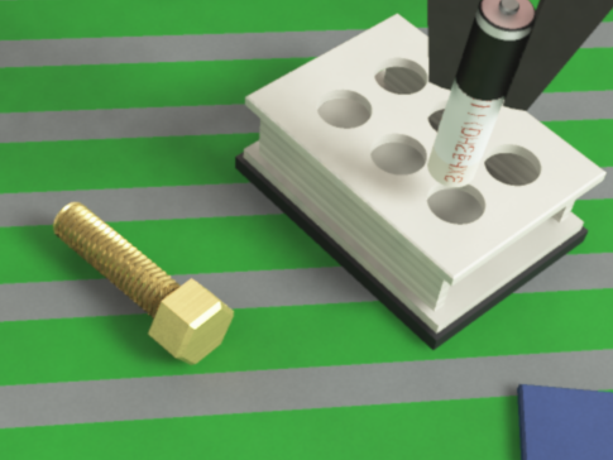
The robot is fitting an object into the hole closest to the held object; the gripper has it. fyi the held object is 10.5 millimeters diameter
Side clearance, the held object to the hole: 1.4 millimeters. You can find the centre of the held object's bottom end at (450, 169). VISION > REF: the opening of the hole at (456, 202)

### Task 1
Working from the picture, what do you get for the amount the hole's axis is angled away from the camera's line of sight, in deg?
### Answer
44 degrees

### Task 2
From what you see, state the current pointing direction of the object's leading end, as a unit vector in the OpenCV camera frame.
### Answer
[-0.08, 0.45, 0.89]

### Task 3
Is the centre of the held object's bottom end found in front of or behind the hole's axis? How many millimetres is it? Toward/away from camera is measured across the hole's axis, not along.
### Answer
0.0 mm

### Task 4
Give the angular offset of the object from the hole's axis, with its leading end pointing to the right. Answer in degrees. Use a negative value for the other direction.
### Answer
-3

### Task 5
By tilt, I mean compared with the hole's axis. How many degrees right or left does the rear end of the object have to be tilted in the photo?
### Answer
3° left.

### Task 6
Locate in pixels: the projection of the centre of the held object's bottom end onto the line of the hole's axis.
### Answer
(464, 172)

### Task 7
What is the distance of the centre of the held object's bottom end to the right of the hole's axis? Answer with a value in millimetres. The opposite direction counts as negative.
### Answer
-3.1

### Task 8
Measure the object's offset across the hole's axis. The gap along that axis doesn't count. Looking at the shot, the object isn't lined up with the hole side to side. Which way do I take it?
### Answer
Right

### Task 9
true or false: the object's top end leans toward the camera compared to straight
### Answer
true

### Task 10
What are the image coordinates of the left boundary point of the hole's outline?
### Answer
(427, 194)

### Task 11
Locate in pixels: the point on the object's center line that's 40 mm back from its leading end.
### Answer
(501, 26)

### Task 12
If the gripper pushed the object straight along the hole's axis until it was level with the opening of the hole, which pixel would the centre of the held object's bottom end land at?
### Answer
(442, 198)

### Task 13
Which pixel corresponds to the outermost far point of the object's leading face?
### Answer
(455, 152)

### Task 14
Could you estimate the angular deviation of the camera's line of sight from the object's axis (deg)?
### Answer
42 degrees

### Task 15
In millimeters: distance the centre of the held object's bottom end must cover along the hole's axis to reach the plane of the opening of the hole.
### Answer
9.3 mm
